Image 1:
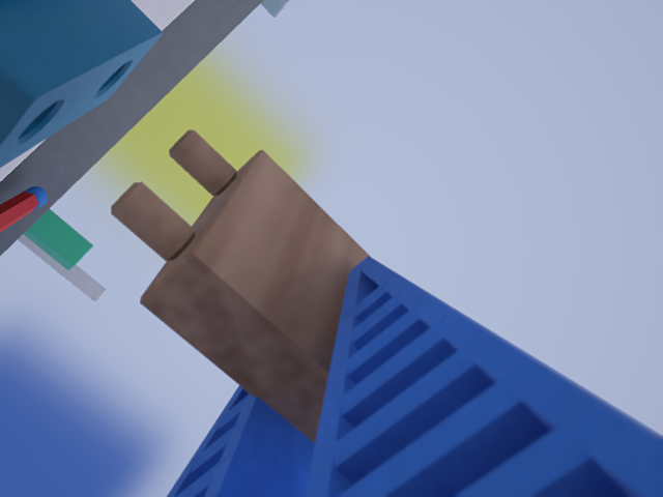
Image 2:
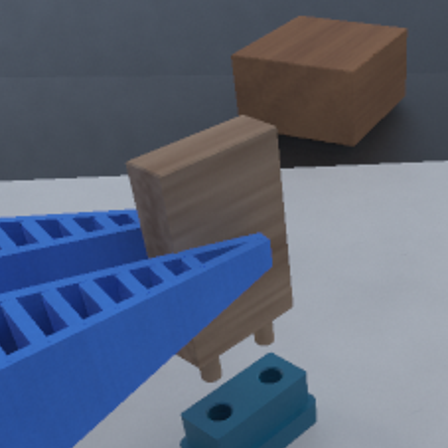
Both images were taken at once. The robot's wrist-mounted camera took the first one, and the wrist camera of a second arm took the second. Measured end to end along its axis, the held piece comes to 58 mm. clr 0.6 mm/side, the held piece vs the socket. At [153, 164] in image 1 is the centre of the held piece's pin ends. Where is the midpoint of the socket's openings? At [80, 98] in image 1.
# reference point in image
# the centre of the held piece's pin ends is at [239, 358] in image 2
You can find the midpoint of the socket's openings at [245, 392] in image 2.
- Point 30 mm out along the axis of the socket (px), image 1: [252, 255]
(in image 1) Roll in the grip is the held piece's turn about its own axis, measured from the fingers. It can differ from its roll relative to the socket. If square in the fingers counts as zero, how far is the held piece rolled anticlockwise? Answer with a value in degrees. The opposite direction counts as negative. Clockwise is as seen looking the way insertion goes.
+11.2
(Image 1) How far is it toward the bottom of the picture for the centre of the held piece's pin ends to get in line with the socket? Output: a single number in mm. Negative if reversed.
+0.1
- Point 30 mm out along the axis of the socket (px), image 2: [231, 301]
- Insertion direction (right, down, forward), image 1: [-0.69, -0.67, -0.28]
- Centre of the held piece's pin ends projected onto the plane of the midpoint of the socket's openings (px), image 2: [244, 392]
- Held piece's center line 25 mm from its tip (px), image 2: [226, 277]
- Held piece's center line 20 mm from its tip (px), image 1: [262, 264]
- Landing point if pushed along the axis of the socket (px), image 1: [80, 98]
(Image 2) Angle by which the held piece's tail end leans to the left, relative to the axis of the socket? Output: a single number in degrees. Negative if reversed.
+0.1
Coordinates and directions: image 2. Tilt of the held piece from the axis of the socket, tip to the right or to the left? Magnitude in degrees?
Right, 0.1 degrees
